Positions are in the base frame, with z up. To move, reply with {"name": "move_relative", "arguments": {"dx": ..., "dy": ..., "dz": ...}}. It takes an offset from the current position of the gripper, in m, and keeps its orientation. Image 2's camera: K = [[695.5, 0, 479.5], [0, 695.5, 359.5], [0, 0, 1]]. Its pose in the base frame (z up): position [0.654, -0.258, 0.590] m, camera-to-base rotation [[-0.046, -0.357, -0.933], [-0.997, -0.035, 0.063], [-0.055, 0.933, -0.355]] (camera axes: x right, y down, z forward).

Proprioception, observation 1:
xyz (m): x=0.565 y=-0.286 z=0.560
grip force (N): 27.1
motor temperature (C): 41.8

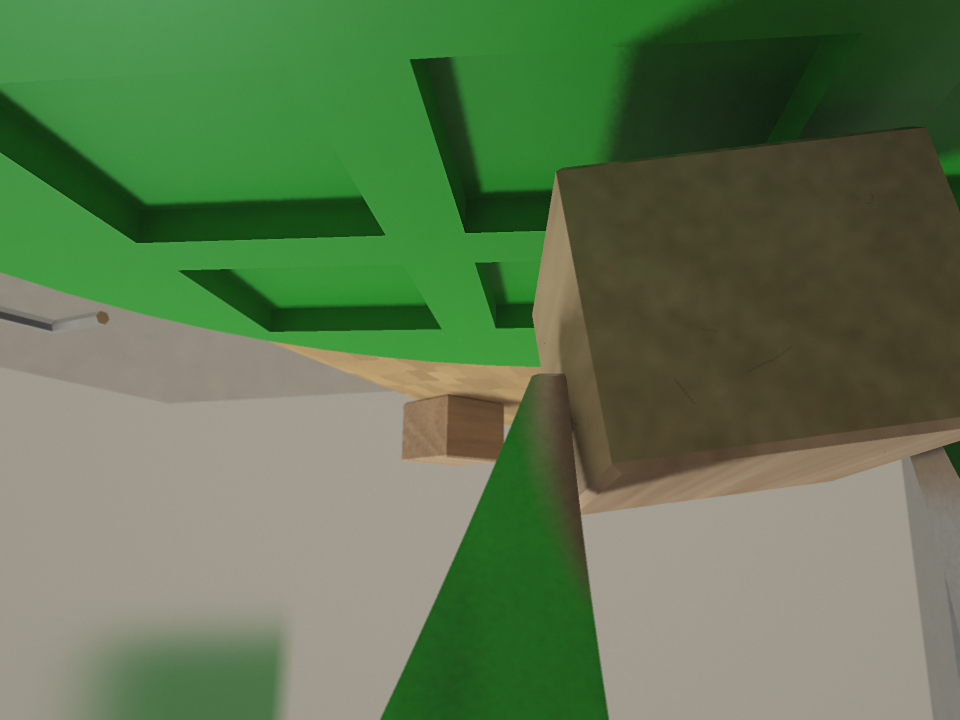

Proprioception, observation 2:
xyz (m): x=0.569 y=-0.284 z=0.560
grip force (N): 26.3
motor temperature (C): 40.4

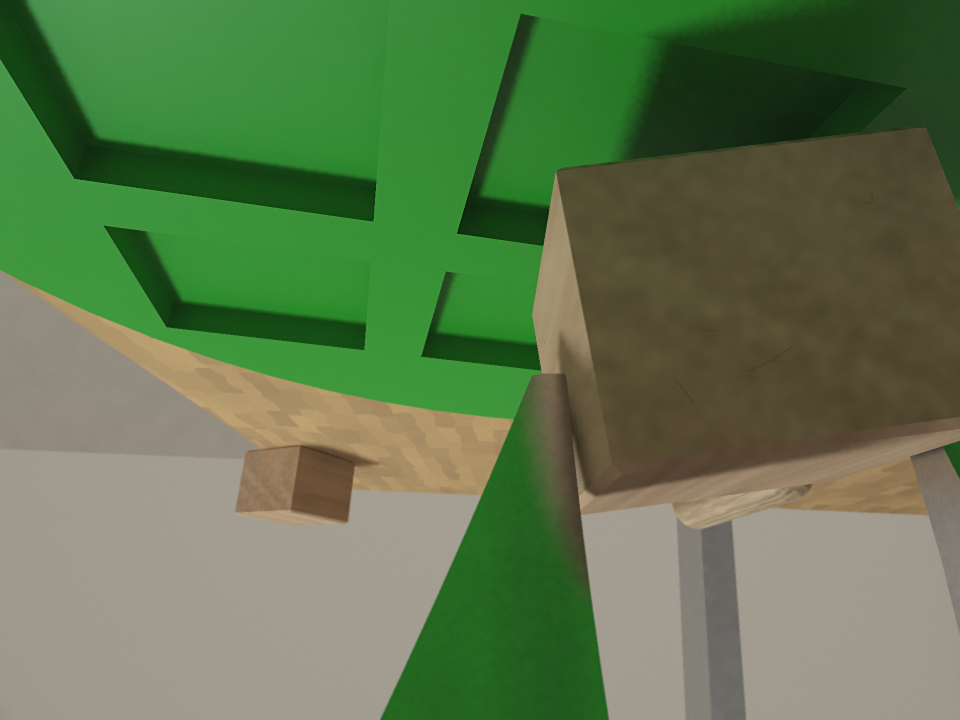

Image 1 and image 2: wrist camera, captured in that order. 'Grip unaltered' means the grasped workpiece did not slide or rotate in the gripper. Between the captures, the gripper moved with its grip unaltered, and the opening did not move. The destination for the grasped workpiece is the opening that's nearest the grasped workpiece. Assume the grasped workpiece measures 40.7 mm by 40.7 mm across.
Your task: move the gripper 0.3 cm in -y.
{"name": "move_relative", "arguments": {"dx": 0.000, "dy": -0.003, "dz": 0.000}}
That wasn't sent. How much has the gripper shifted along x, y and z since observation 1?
x=0.004 y=0.002 z=0.000
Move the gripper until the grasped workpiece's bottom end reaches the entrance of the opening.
{"name": "move_relative", "arguments": {"dx": 0.002, "dy": 0.006, "dz": -0.008}}
